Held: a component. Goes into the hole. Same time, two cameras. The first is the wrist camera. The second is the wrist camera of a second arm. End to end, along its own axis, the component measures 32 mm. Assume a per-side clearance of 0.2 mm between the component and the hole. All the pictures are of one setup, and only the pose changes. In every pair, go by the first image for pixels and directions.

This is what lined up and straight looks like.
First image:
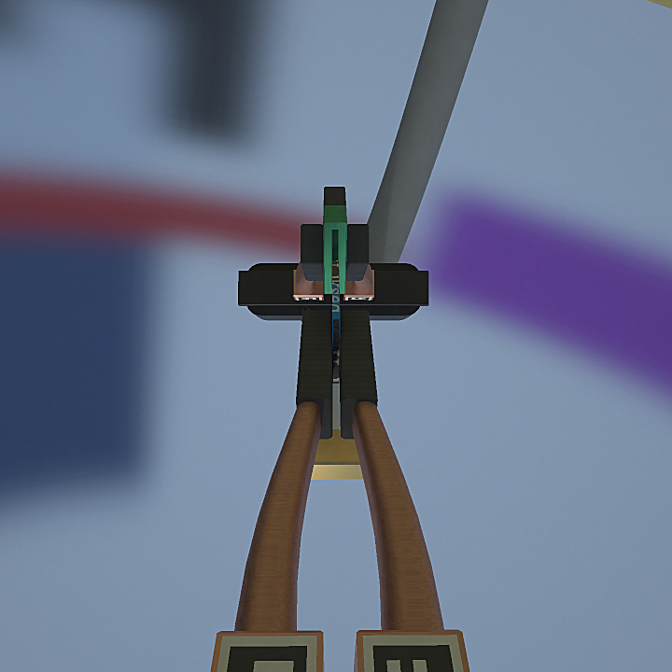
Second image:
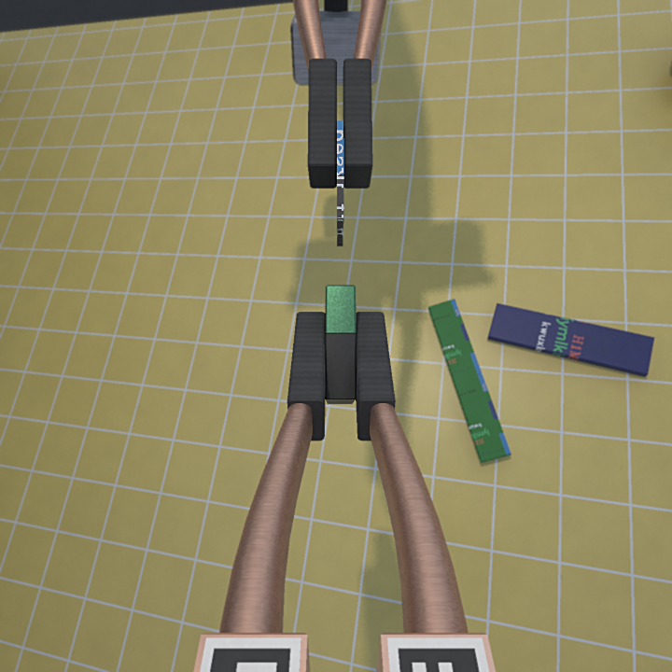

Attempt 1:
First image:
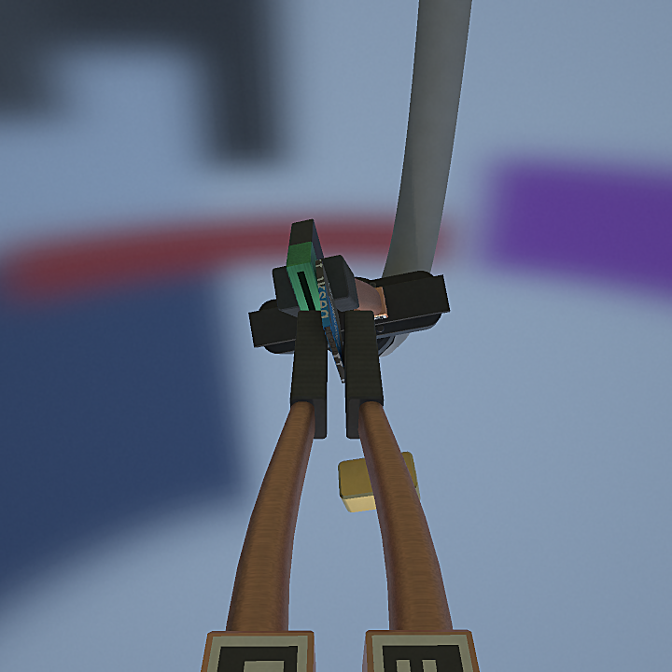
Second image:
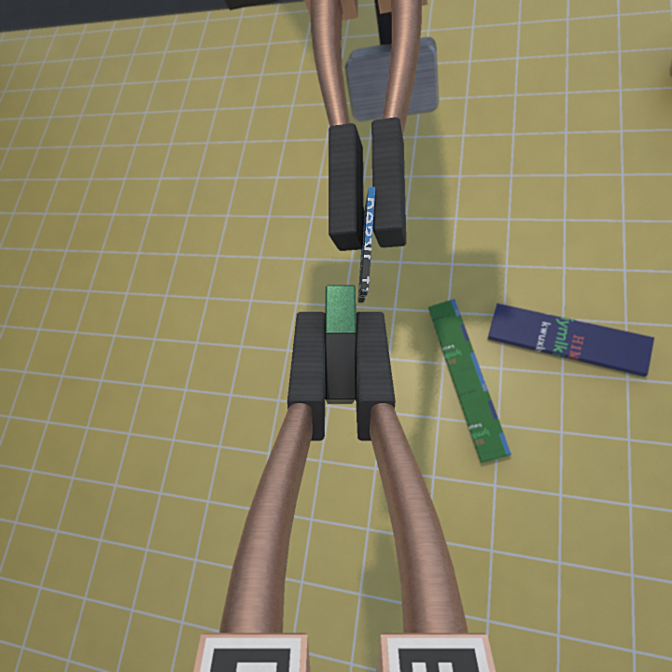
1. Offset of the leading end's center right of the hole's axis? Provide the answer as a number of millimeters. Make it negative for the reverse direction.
6
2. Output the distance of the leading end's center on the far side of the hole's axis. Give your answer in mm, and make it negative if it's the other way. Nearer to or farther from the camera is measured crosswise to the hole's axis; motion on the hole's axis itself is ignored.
-6
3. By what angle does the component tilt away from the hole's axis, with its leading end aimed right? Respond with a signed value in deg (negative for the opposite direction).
-5.3
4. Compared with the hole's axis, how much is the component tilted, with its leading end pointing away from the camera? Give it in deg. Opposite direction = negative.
-4.1
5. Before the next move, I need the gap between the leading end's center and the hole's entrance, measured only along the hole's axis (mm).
2 mm

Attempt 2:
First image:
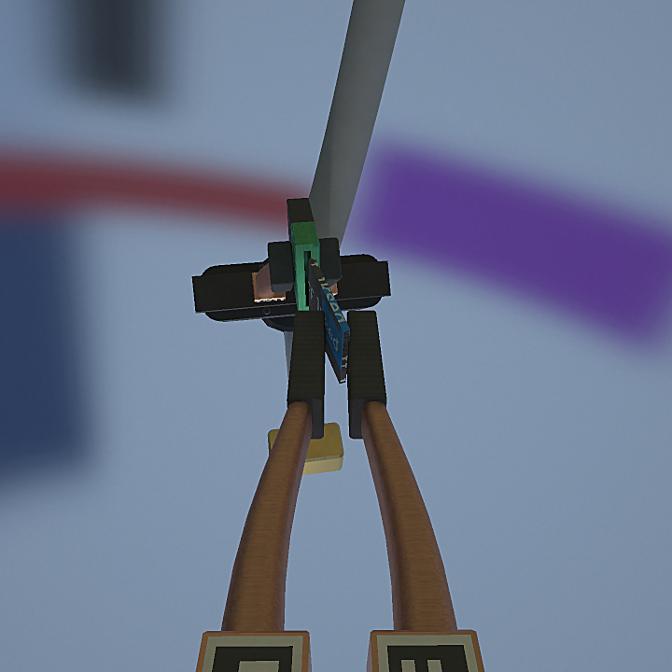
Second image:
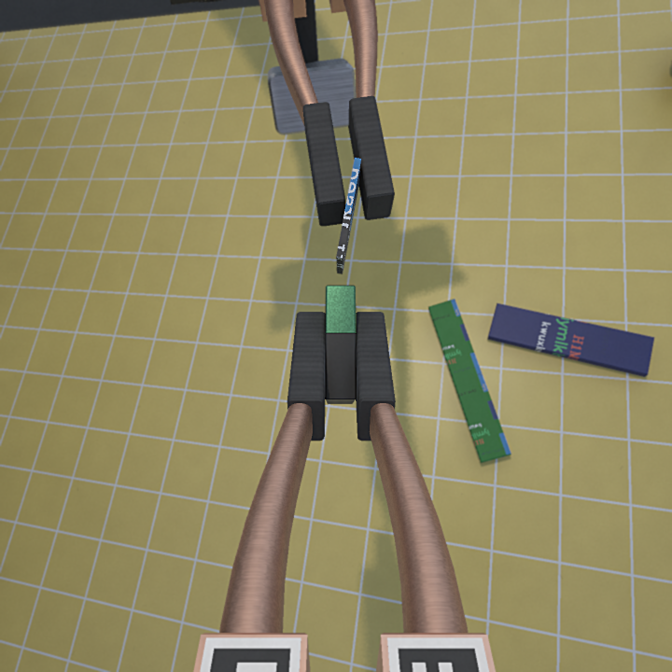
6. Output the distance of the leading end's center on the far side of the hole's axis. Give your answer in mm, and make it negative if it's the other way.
-6
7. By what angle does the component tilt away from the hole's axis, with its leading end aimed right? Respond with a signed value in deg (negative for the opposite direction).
-9.6
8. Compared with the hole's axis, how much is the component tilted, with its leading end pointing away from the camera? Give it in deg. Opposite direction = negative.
-7.1
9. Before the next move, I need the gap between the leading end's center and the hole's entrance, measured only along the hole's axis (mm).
12 mm

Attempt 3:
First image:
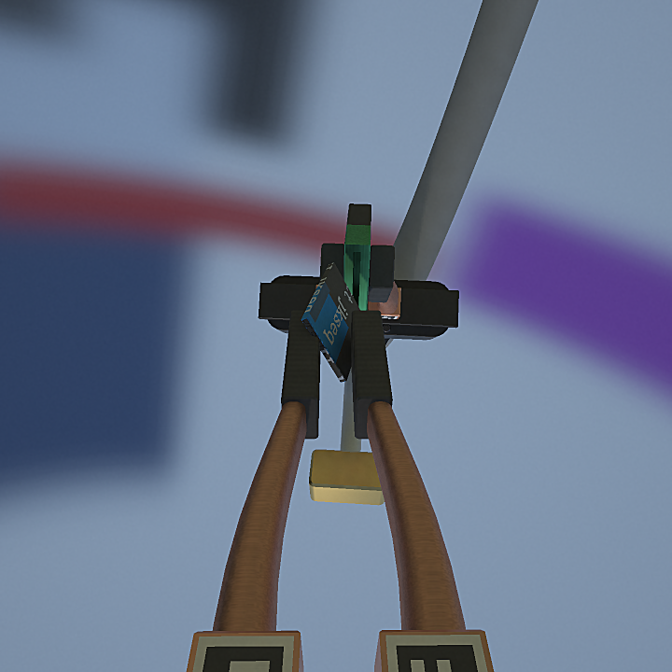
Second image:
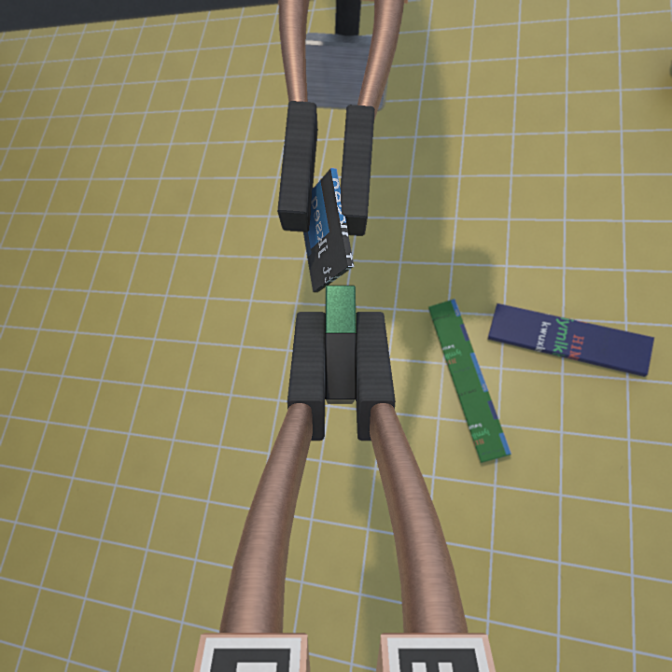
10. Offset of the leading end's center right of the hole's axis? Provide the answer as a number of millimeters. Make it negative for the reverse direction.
-2
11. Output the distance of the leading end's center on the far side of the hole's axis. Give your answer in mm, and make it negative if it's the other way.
0
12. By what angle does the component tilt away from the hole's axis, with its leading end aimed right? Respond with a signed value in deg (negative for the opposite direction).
9.4
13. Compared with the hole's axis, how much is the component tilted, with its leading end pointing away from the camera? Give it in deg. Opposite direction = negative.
0.2
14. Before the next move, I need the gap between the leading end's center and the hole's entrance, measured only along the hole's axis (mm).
6 mm

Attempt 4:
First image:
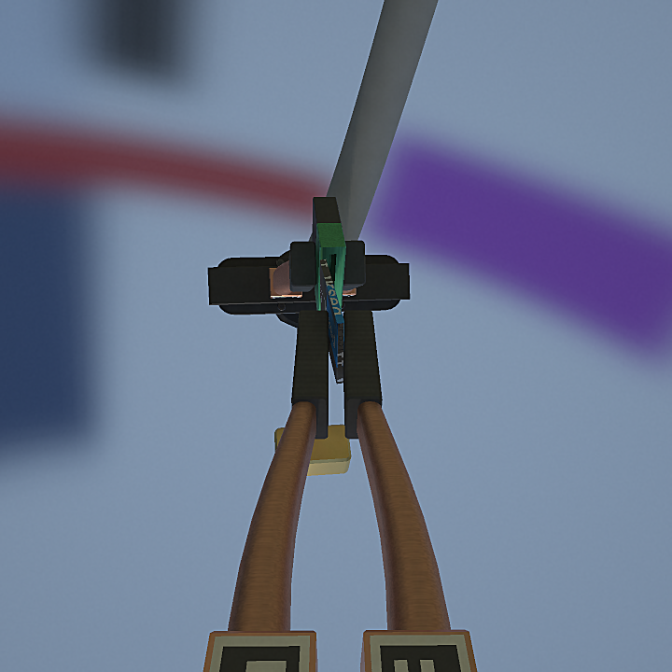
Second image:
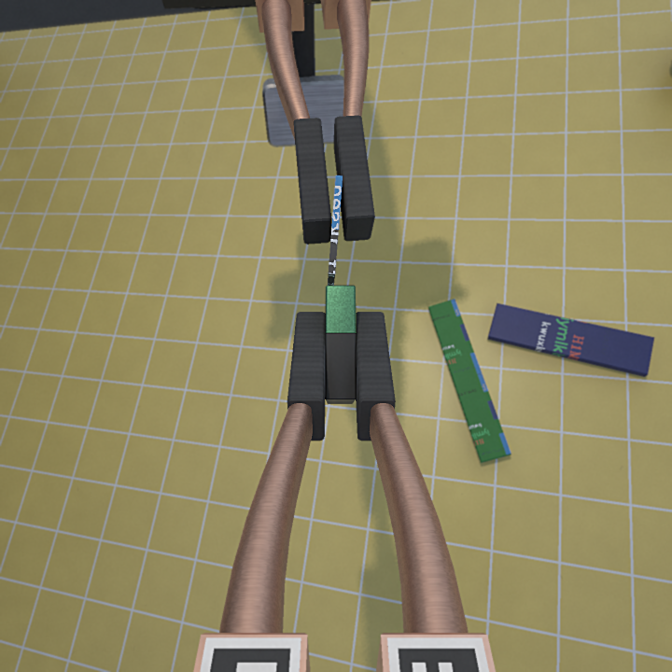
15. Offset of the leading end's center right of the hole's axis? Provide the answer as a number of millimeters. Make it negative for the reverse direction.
-3
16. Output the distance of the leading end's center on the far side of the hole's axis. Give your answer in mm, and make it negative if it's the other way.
-1
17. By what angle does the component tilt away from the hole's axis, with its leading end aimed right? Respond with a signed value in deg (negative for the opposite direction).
-4.4
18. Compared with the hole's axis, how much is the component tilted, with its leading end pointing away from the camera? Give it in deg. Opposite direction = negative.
2.4
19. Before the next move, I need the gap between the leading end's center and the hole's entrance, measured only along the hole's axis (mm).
4 mm
